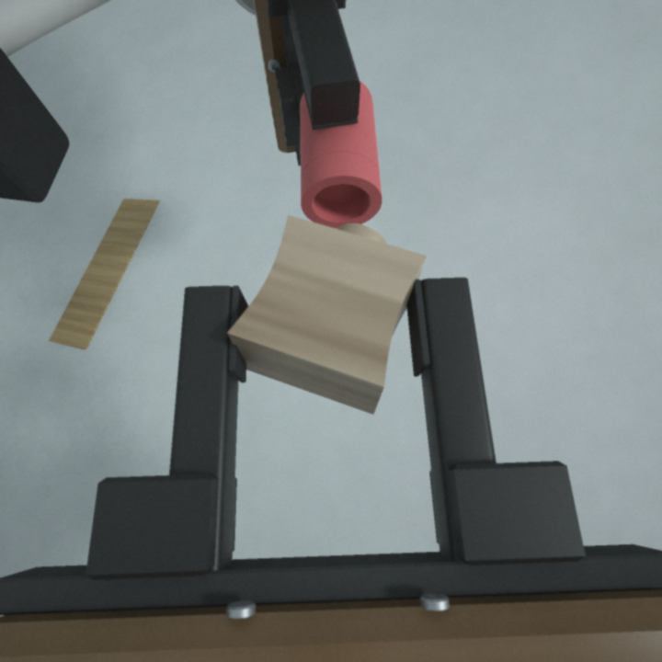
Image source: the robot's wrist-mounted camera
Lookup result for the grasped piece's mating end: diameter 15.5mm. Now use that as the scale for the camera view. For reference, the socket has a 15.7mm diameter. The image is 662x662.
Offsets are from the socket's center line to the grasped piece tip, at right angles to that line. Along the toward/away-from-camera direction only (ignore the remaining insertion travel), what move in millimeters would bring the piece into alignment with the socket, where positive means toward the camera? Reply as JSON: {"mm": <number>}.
{"mm": 1.6}
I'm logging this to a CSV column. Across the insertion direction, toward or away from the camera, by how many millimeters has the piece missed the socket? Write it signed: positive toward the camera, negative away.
-1.6
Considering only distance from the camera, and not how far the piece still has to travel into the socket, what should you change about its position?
Move it closer to the camera
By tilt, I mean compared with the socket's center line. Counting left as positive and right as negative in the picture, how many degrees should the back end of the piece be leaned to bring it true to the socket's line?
-22°
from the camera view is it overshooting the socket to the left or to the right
to the right
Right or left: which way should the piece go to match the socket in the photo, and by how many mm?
Left, 4.7 mm
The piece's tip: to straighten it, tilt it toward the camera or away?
Toward, by 5°.
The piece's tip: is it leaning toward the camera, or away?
away
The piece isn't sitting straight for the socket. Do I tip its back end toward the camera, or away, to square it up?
Away
